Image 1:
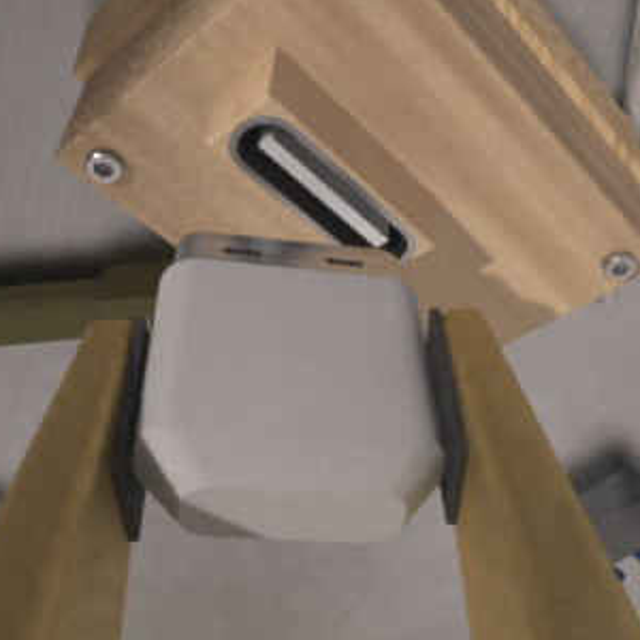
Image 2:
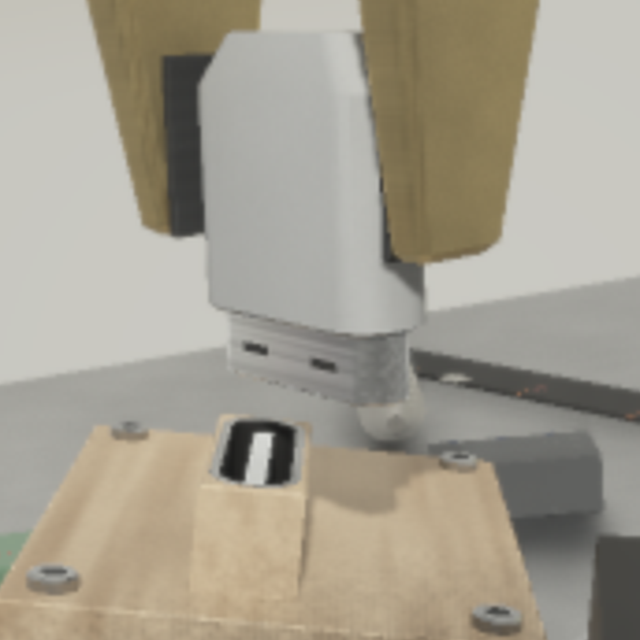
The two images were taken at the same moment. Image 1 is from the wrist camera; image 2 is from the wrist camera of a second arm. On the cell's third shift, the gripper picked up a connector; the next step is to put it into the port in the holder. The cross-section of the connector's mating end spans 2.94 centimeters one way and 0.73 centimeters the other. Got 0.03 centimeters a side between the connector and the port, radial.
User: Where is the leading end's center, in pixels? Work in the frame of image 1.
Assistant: (289, 261)

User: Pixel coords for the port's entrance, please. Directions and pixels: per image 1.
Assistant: (326, 199)

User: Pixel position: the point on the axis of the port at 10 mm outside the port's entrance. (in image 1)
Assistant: (323, 249)

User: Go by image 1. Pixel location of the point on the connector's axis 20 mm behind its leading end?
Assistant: (291, 370)

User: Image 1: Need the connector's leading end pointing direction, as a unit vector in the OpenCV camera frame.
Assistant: [-0.09, -0.64, 0.76]

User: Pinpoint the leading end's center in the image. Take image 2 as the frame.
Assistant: (315, 383)

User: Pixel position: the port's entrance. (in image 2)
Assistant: (260, 450)

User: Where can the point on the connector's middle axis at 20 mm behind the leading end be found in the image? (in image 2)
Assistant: (309, 211)

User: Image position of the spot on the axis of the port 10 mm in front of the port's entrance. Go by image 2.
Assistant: (267, 367)

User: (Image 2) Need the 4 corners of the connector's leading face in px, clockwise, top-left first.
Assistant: (218, 369), (267, 360), (421, 399), (369, 410)

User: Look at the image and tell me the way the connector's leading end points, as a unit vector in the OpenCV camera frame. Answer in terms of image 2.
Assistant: [0.02, 0.97, 0.25]

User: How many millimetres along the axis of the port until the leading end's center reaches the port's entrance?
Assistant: 9 mm

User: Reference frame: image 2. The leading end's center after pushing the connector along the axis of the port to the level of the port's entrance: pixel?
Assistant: (308, 456)

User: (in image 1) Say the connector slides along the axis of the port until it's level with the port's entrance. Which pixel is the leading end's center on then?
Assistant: (294, 218)

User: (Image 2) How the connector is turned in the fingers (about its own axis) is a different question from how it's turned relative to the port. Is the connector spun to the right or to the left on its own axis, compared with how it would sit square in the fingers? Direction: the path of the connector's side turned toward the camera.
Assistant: Left

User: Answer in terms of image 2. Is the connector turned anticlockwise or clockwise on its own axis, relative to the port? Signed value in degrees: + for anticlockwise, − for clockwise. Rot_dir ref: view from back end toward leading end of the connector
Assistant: 38

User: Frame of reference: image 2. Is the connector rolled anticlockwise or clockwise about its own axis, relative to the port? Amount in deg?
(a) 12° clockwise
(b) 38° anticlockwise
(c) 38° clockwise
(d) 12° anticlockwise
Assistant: b

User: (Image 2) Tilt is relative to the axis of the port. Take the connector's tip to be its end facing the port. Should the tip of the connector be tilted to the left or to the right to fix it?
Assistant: The tip should be tilted to the left.

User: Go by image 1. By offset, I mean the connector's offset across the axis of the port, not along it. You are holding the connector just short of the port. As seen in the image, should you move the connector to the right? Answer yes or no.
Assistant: Yes
